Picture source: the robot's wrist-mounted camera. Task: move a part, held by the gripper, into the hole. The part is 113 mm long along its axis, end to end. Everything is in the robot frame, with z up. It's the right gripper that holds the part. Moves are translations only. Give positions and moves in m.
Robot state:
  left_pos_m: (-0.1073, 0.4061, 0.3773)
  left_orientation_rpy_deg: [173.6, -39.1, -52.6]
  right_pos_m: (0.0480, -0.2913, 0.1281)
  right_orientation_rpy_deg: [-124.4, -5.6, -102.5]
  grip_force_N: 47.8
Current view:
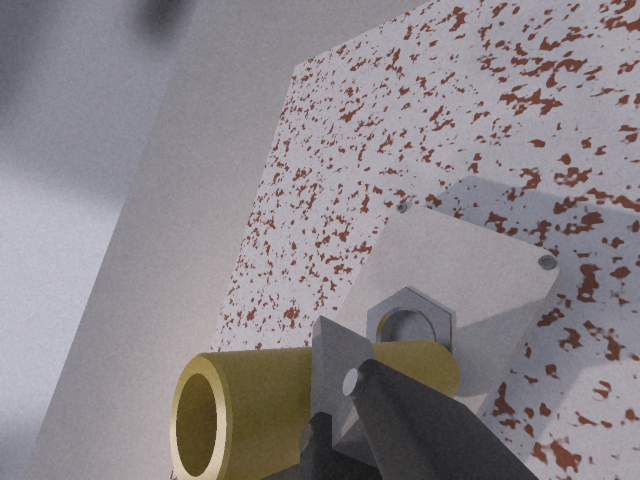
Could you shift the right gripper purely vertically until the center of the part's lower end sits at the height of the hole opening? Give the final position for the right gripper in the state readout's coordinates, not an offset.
(0.0480, -0.2913, 0.1226)
